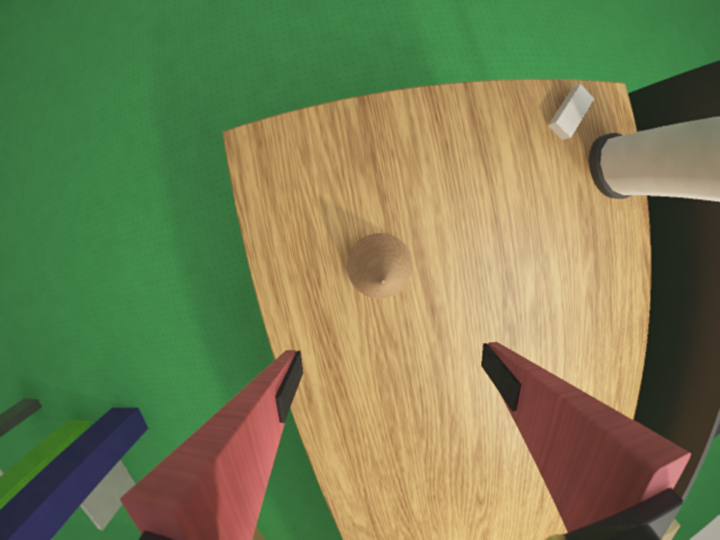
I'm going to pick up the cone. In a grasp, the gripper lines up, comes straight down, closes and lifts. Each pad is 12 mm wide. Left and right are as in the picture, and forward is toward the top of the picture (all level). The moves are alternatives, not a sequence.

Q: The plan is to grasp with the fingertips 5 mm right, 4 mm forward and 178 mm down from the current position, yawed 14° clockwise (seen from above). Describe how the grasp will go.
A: It's held firmly, and lifts cleanly.

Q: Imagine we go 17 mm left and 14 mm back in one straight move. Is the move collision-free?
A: Yes.

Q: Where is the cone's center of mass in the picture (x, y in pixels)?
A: (380, 269)
